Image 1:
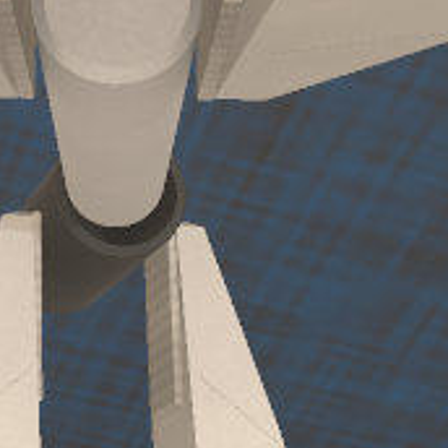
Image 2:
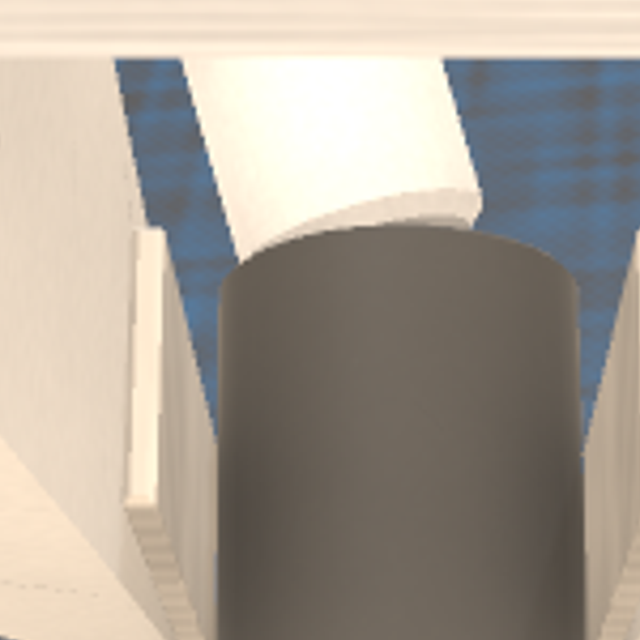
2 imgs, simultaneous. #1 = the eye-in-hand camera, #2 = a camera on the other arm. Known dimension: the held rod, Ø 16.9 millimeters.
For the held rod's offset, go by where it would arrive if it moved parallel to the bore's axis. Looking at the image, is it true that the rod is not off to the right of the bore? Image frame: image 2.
Yes

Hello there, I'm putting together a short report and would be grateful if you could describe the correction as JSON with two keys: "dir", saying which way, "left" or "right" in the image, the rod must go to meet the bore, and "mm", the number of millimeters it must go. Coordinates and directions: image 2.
{"dir": "right", "mm": 2.0}

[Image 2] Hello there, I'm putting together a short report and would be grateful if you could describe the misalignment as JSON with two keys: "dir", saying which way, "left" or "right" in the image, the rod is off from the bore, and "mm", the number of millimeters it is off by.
{"dir": "left", "mm": 2.0}

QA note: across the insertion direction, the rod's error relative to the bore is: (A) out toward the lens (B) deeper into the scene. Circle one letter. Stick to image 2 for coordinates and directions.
B

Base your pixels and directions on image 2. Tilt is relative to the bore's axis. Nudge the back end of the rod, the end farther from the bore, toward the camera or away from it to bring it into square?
Away from it

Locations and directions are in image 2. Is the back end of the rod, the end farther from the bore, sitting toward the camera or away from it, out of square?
Toward the camera

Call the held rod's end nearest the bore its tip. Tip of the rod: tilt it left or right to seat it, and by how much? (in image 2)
Left by 15.4°

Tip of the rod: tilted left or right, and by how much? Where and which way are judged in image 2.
Right by 15.4°

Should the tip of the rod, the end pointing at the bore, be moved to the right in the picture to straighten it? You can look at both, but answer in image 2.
No
